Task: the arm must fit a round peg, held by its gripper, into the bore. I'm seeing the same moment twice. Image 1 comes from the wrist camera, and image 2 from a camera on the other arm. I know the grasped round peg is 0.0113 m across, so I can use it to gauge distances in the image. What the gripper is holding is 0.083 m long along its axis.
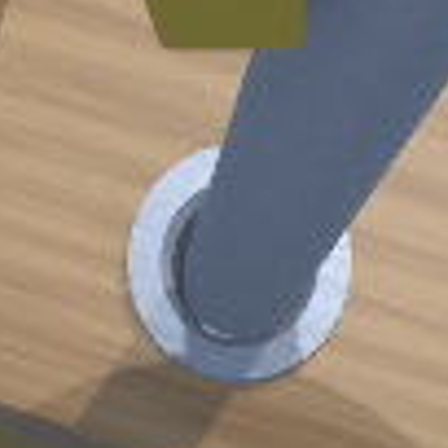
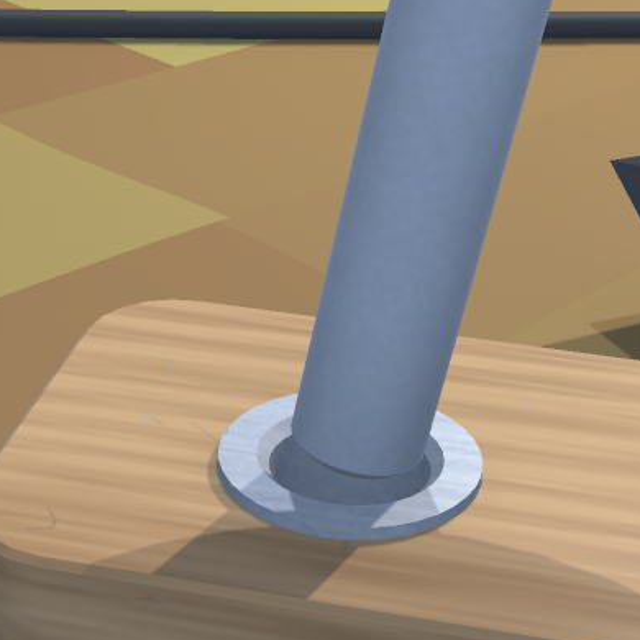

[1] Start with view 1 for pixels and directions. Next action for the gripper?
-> Tilt the round peg's tail end 9° left, pivoting on its tip. Shift the round peg 2 mm farther from the camera. Then slide it straight in.
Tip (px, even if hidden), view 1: [239, 281]
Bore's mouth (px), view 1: [239, 264]
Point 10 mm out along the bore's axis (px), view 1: [237, 228]
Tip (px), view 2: [354, 449]
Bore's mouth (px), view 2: [350, 454]
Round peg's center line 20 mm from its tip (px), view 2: [411, 230]
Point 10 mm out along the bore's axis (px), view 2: [357, 350]
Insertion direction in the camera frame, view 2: [-0.03, 0.82, 0.57]
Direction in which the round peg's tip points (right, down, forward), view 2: [-0.19, 0.81, 0.55]
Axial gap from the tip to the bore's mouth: 2 mm
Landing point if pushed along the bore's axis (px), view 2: [353, 468]
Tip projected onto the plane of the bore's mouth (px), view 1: [239, 287]
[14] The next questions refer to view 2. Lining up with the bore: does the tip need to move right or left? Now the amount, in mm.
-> 0 mm
